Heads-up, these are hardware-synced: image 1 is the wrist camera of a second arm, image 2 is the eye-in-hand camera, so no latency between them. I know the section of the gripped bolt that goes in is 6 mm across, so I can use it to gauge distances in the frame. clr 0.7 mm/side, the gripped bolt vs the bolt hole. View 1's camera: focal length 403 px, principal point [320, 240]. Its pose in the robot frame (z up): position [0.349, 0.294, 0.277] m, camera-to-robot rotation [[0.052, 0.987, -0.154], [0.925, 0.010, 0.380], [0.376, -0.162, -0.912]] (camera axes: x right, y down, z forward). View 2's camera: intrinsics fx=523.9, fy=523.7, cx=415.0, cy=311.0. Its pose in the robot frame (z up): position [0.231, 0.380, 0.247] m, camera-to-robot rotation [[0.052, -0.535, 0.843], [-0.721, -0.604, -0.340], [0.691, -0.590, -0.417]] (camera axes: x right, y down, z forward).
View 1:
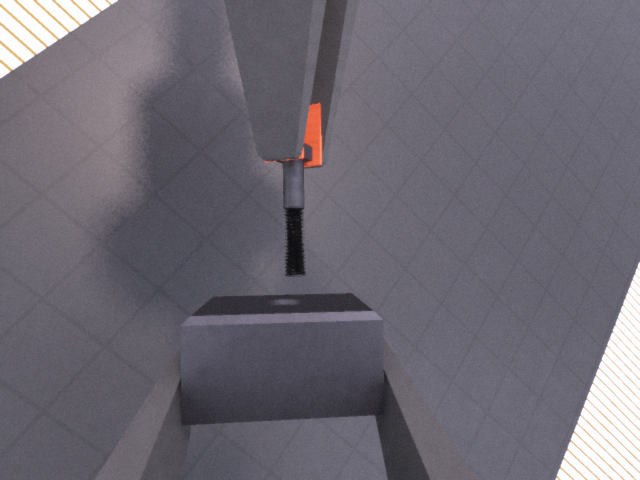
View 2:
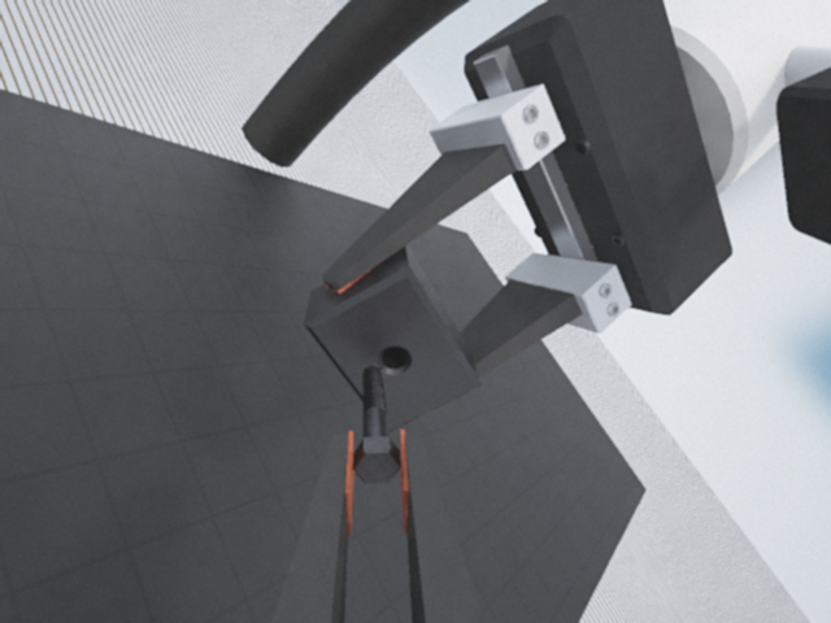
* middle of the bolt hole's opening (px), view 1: [284, 302]
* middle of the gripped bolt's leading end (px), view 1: [295, 275]
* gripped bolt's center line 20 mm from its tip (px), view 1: [293, 203]
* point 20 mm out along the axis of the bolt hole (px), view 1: [283, 226]
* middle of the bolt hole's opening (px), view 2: [394, 360]
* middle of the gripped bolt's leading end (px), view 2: [373, 373]
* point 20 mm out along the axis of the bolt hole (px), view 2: [398, 403]
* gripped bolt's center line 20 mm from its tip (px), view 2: [375, 420]
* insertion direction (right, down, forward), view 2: [-0.08, -0.44, 0.89]
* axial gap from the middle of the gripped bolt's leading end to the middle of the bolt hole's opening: 6.5 mm
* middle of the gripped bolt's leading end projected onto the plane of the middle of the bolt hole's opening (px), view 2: [373, 360]
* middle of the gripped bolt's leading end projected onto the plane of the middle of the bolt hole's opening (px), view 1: [295, 299]
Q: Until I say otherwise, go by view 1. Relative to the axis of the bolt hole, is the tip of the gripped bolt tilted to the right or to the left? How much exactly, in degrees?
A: 0°
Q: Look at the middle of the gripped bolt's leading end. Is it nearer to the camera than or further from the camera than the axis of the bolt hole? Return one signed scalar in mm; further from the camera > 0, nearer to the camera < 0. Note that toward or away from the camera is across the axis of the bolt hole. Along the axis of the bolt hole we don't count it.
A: 5.3
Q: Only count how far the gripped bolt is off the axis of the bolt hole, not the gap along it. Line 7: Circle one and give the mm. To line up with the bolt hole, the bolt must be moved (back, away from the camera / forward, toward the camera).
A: Forward, toward the camera, 5.3 mm
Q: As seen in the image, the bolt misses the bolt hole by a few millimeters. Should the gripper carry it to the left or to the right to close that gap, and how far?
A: To the left, 3.1 mm
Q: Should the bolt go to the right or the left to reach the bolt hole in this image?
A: The left
